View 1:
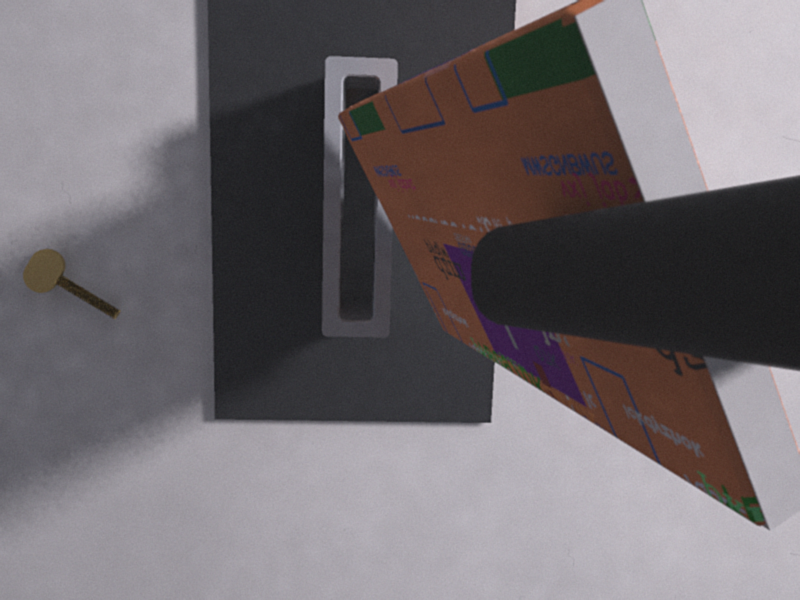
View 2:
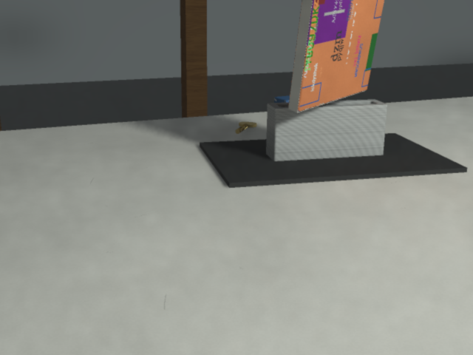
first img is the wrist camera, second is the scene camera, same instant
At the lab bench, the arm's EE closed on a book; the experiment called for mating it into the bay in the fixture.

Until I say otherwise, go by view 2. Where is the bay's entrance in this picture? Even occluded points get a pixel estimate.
[327, 103]

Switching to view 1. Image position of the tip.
[406, 221]

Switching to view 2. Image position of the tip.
[329, 99]

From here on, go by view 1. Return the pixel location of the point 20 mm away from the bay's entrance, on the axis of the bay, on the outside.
[358, 205]

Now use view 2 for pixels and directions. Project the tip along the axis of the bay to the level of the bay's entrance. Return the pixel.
[328, 107]

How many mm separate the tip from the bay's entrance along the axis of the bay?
5.9 mm

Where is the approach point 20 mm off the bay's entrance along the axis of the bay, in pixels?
[329, 74]

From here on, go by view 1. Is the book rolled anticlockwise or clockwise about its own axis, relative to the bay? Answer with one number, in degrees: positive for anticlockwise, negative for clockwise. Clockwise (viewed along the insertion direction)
29

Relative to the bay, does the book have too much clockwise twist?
No.

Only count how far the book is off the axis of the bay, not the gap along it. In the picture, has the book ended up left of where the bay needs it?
No

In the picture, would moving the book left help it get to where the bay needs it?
Yes

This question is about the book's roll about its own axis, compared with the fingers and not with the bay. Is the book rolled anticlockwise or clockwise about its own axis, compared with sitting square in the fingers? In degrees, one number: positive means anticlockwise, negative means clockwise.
29

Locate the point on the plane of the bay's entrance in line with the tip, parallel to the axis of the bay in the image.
[405, 219]

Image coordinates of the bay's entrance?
[358, 202]

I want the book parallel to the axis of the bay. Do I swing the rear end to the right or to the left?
left

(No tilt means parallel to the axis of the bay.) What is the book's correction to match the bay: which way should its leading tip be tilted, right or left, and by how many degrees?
Right, 13 degrees

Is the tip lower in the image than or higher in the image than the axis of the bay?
lower

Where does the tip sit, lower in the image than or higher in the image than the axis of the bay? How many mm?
5.0 mm lower

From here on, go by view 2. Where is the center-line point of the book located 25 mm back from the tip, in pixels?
[335, 62]

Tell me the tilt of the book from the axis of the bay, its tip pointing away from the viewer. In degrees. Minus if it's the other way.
12

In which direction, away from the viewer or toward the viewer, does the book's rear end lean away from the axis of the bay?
toward

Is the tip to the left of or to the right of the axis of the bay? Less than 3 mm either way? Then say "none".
none
